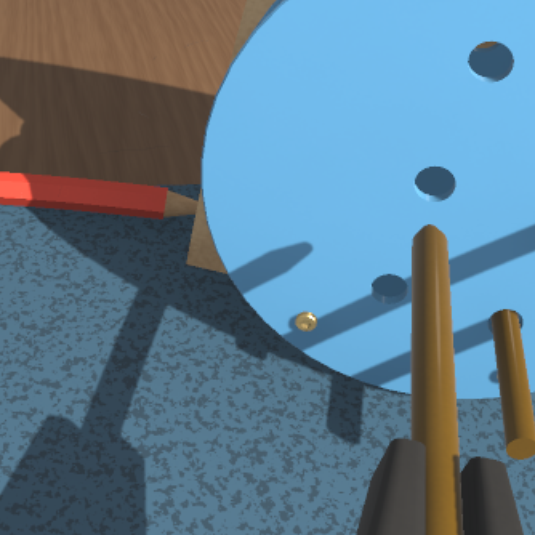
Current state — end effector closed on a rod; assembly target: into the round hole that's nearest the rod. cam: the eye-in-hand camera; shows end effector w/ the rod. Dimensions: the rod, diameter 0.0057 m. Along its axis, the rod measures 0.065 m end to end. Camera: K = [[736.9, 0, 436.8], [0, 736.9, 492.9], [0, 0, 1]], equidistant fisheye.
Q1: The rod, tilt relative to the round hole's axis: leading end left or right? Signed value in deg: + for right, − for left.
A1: 0
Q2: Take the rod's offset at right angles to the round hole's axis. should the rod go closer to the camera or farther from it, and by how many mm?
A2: closer to the camera, 1.2 mm
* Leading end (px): (429, 232)
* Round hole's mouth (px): (434, 184)
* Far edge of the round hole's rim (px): (435, 201)
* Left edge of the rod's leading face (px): (420, 232)
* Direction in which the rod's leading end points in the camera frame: [-0.02, -0.79, 0.61]
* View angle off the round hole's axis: 28 degrees
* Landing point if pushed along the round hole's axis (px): (428, 190)
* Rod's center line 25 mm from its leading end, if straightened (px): (432, 327)
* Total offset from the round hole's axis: 1.7 mm
